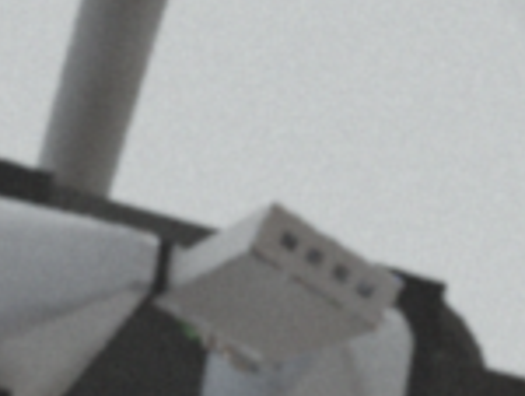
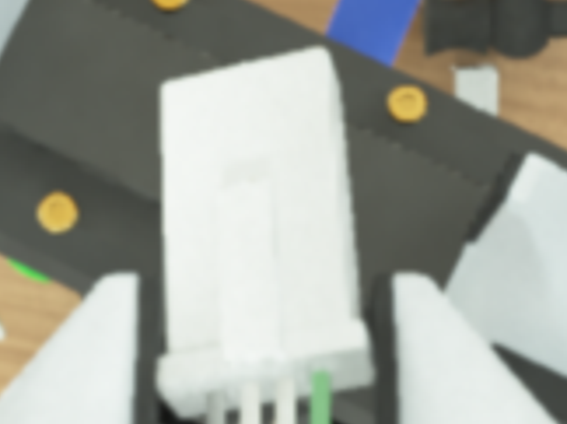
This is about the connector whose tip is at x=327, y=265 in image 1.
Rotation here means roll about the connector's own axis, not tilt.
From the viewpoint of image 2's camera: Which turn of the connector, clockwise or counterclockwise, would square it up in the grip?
Clockwise

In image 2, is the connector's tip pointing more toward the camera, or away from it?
Away

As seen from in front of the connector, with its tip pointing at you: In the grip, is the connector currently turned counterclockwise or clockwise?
Clockwise
